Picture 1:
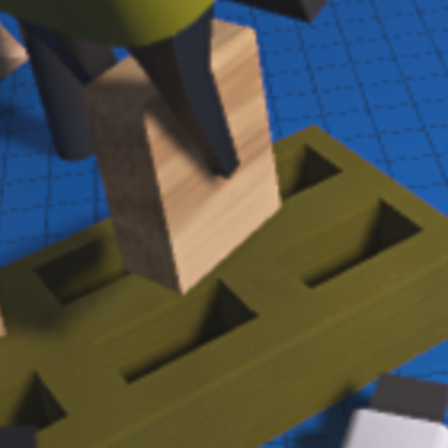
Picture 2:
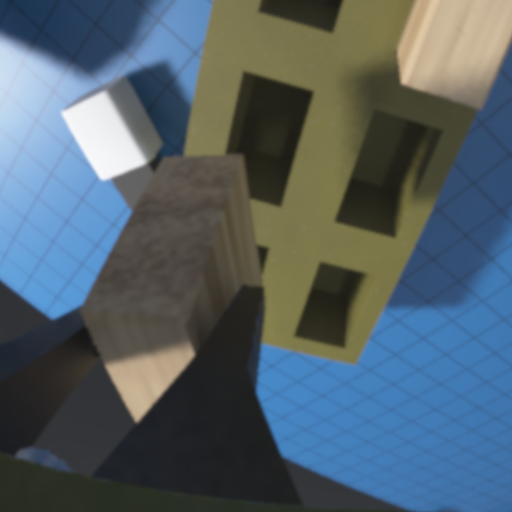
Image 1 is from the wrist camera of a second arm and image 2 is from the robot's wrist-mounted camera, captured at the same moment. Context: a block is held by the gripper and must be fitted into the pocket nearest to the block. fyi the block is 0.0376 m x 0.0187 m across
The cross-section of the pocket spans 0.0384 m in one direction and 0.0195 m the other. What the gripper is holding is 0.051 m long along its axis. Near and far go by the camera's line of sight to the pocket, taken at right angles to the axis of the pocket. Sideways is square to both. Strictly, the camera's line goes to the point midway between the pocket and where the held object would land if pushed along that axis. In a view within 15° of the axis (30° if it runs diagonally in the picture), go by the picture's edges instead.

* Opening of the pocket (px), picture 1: [175, 328]
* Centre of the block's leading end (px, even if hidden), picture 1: [204, 240]
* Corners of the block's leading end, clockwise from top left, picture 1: [129, 271], [223, 192], [275, 210], [182, 294]
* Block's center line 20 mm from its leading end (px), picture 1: [190, 172]
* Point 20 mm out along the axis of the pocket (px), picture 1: [165, 268]
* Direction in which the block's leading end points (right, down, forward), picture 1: [0.16, 0.82, 0.54]
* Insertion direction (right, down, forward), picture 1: [0.11, 0.82, 0.57]
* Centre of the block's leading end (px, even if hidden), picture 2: [216, 222]
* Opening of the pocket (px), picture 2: [262, 143]
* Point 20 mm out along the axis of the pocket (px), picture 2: [247, 181]
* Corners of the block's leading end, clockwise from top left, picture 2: [169, 158], [240, 156], [259, 277], [197, 277]
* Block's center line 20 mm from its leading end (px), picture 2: [198, 276]
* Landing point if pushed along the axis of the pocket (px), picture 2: [240, 166]
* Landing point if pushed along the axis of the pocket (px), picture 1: [215, 322]

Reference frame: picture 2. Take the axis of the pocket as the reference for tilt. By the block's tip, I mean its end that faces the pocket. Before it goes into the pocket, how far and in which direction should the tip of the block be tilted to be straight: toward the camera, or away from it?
2° toward the camera

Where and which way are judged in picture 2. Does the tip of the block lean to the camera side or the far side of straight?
It leans to the far side, by 2°.

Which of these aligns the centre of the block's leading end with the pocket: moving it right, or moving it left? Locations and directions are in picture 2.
Right

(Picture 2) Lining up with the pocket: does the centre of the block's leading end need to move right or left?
Right

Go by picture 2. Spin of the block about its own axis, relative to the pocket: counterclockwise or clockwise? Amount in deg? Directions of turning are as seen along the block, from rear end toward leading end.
Counterclockwise, 18 degrees

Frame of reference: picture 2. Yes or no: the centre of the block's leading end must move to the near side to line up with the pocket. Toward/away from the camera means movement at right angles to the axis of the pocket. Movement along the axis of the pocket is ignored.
Yes

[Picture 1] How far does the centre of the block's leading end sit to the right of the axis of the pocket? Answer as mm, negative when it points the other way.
10
